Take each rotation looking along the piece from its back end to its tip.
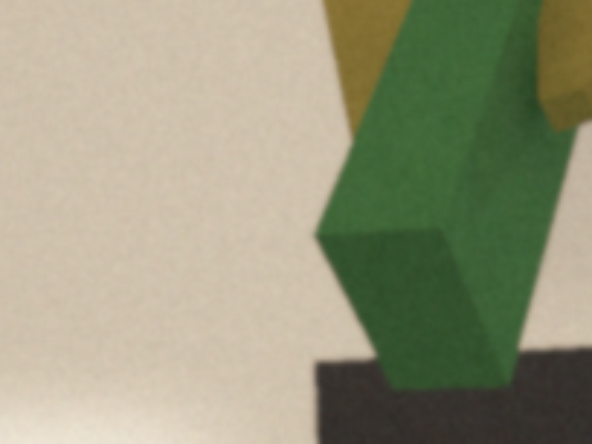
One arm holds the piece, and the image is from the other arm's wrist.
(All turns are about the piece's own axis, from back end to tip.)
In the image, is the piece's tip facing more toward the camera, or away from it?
toward

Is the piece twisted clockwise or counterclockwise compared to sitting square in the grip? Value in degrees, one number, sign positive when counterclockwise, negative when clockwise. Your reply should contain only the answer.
7
